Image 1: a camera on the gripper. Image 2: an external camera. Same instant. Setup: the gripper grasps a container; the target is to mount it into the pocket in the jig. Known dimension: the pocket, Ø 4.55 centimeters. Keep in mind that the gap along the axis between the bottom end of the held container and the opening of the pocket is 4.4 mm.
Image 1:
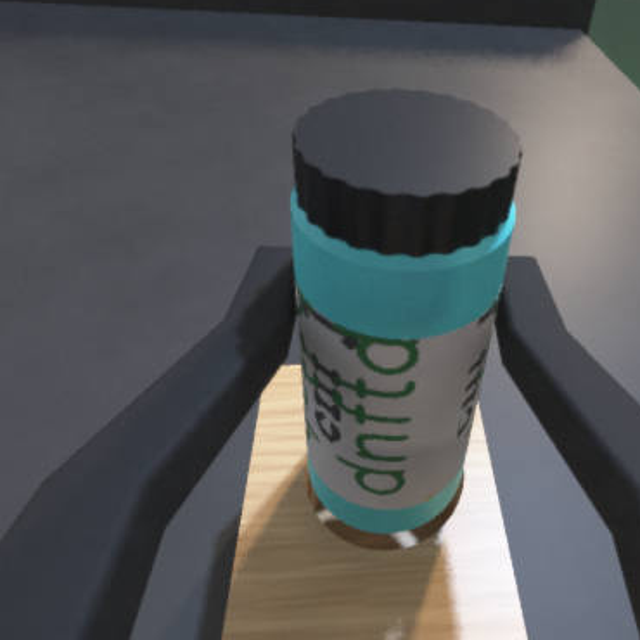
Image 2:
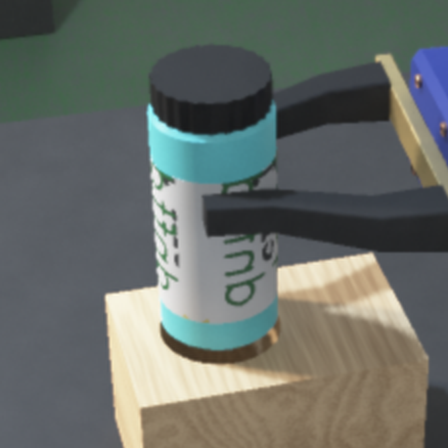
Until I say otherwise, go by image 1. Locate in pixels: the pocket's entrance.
(385, 466)

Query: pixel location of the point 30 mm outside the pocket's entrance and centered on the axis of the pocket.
(389, 401)

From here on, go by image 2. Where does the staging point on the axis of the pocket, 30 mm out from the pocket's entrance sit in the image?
(218, 260)

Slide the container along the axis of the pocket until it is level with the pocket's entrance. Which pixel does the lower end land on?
(219, 326)

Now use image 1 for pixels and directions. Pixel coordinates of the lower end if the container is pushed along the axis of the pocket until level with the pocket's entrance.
(385, 466)

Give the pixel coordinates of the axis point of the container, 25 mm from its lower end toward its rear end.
(390, 402)

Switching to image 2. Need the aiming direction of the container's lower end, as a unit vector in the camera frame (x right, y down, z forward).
[0.02, 0.80, 0.60]

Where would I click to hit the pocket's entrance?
(220, 326)

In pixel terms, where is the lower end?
(219, 317)

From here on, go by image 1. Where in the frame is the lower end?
(386, 457)

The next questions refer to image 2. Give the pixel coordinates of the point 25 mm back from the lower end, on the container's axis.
(217, 262)

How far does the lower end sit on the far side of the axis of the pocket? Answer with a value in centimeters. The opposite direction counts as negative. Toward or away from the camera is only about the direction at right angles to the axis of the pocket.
0.00
